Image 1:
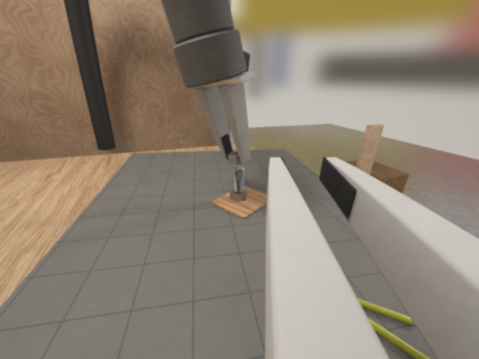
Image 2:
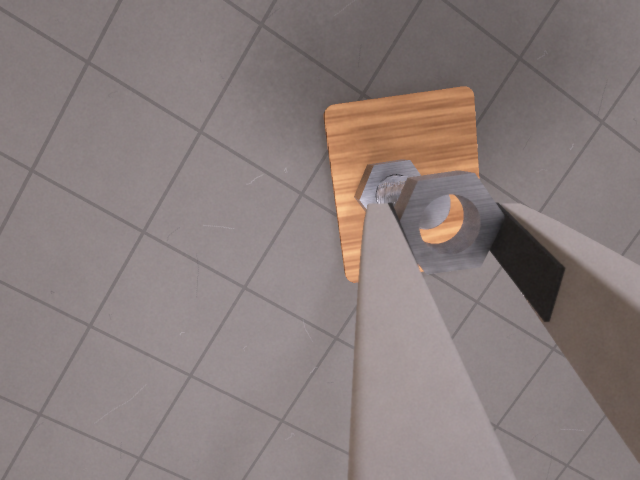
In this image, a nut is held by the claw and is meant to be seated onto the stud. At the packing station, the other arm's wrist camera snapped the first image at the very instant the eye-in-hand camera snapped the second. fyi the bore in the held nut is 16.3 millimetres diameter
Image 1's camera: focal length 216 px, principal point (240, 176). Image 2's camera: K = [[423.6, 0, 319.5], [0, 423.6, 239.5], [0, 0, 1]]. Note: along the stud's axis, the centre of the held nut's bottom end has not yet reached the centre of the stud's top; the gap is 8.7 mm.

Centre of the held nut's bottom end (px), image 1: (238, 162)
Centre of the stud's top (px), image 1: (239, 167)
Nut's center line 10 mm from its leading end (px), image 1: (237, 155)
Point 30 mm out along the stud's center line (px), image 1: (239, 148)
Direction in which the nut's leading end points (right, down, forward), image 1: [0.05, 0.94, 0.34]
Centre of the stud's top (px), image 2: (427, 205)
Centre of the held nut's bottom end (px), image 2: (436, 216)
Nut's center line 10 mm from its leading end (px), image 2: (446, 222)
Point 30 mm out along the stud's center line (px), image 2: (469, 220)
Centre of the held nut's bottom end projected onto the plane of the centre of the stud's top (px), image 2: (426, 212)
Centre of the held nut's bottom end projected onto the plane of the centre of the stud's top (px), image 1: (238, 167)

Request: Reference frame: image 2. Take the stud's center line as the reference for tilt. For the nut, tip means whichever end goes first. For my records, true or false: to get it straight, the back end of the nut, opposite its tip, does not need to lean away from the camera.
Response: False

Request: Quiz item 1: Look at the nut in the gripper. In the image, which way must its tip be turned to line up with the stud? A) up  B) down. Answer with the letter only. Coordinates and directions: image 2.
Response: B

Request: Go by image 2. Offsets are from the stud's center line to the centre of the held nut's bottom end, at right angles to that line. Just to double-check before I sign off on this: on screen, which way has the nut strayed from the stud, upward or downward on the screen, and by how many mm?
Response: Downward, 2.3 mm

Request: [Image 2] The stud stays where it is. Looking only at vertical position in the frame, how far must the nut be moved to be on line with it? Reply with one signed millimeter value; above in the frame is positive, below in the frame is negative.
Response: +2.3 mm

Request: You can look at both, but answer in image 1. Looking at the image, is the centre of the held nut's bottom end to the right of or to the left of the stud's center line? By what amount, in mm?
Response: 1.9 mm left
